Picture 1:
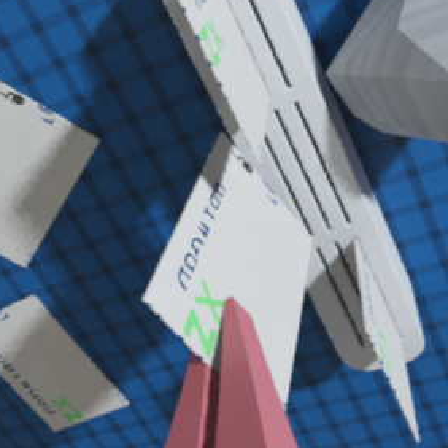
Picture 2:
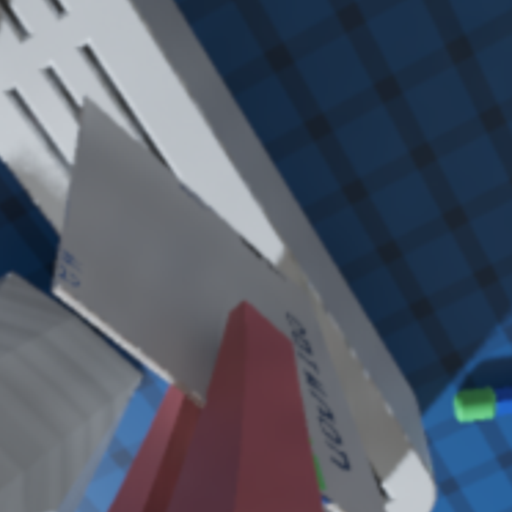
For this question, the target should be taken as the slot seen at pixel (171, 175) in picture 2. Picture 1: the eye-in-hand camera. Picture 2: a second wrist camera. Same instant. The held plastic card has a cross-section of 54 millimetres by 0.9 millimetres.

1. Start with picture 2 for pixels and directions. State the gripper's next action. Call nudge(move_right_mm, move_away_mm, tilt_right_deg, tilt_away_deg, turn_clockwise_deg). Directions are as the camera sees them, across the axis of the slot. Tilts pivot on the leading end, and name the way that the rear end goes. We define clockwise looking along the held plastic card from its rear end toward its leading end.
nudge(-6.3, -0.4, -5, 4, 14)

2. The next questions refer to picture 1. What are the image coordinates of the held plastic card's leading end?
[267, 186]

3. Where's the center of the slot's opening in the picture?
[284, 180]

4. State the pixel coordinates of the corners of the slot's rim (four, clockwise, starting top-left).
[254, 121], [258, 119], [312, 234], [308, 235]

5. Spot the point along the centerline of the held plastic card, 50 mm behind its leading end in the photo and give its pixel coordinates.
[241, 277]

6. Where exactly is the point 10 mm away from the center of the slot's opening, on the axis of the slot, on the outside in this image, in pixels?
[283, 193]

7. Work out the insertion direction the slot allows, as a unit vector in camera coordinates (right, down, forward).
[0.11, -0.46, 0.88]

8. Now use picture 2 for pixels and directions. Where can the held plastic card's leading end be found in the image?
[202, 201]

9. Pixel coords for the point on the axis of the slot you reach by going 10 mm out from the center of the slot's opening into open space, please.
[167, 195]

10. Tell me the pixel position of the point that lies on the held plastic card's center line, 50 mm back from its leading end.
[222, 311]

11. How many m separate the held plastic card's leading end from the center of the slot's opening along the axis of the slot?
0.0092 m

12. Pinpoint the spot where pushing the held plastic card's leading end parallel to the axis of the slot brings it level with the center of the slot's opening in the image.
[204, 183]

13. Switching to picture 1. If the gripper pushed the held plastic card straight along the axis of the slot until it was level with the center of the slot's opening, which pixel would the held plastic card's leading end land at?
[268, 174]
